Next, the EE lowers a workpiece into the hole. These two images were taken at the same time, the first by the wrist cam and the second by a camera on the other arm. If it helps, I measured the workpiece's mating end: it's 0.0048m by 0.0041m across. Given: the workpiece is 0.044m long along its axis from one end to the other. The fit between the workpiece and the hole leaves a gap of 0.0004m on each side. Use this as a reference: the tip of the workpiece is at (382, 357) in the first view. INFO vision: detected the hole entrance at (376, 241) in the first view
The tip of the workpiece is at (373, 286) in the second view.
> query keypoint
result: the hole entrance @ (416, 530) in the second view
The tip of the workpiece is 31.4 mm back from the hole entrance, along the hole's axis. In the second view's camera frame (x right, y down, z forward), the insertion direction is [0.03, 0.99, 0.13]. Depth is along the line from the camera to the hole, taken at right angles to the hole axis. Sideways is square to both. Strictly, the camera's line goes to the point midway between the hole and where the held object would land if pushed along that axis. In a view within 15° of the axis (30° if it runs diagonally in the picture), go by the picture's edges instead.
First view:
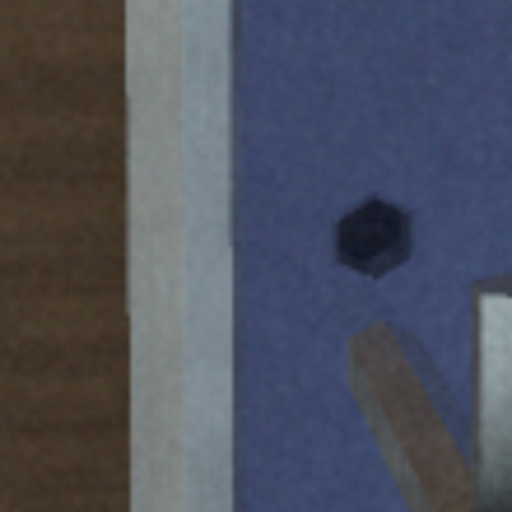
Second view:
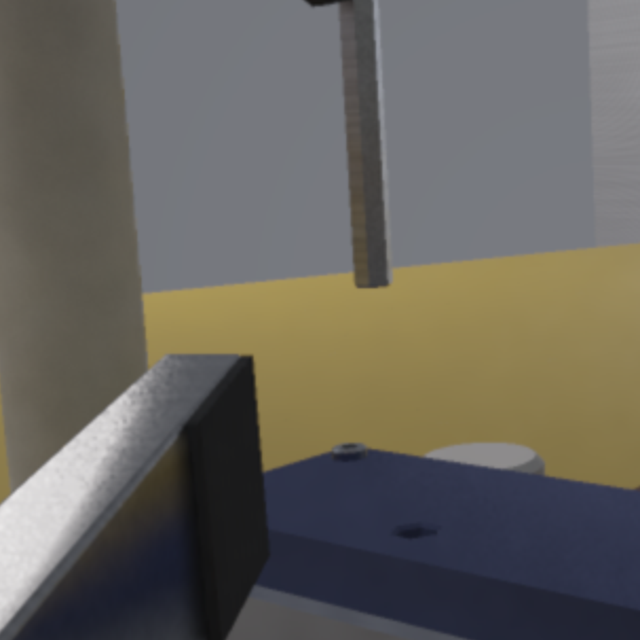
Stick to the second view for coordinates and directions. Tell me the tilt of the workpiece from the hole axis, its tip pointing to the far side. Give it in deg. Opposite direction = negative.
0
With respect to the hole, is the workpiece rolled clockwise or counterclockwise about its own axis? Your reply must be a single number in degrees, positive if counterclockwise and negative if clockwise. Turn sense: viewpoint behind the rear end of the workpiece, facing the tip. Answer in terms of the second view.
0
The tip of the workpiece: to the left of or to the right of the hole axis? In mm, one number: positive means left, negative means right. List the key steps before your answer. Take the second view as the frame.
Tip at (373, 286), hole at (416, 530)
Gap along the axis ≈ 31.4 mm
Pushed straight in, it lands at (387, 538)
Its miss has a component of 28.9 px left
Scale that way ≈ 8.1 px/mm
Offset = 28.9 / 8.1 = 3.6 mm
So: 3.6
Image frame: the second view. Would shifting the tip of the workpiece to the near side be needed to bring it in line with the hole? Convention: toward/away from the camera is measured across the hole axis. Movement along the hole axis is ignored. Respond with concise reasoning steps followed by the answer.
The second view: tip at (373, 286), hole at (416, 530)
The first view: tip at (382, 357), hole at (376, 241)
Let g be the gap along the axis, d the offset away from the second view's camera, and s the offset to the right in the second view
s ≈ -3.6 mm
In the second view it looks 29.2 mm out along the axis: 0.95 g + 0.3 d = 29.2
In the first view it looks -3.1 mm across the axis (right is positive): 0.97 d + 0.23 s = -3.1
Solving: g = 31.5 mm, d = -2.3 mm
So: no
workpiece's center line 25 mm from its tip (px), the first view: (457, 495)
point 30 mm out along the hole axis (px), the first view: (451, 362)
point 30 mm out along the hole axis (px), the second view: (404, 293)
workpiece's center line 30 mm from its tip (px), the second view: (360, 32)
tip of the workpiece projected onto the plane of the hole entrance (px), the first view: (313, 231)
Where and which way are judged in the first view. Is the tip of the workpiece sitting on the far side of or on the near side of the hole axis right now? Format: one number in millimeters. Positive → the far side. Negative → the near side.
-2.8
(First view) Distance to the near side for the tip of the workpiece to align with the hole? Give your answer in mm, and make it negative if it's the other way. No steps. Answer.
-2.8
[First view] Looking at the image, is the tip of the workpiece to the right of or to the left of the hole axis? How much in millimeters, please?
left, 3.2 mm
